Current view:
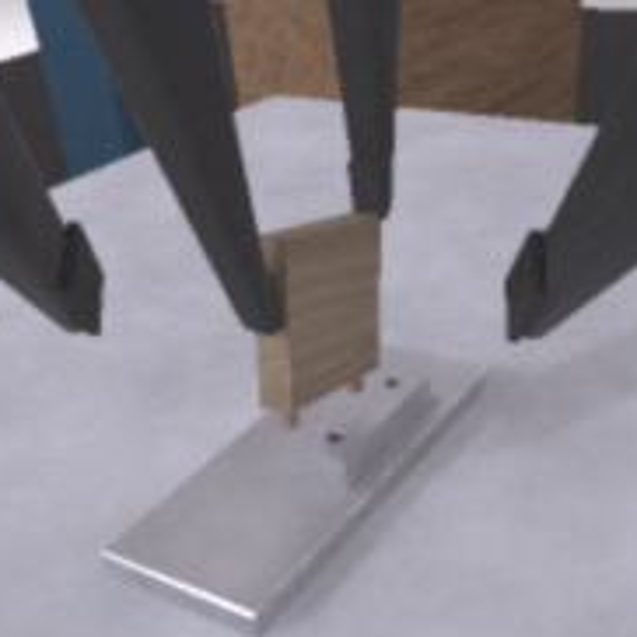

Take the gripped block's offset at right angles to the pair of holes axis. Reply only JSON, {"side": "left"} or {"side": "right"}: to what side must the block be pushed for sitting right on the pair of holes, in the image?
{"side": "right"}
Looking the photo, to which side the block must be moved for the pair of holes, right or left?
Right
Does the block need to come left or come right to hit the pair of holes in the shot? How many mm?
Right, 12.4 mm
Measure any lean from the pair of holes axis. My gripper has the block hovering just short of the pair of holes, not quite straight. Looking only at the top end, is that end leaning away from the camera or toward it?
Away from the camera.
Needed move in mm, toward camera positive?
-18.0 mm
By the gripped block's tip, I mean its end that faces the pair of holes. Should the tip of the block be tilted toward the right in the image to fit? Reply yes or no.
yes
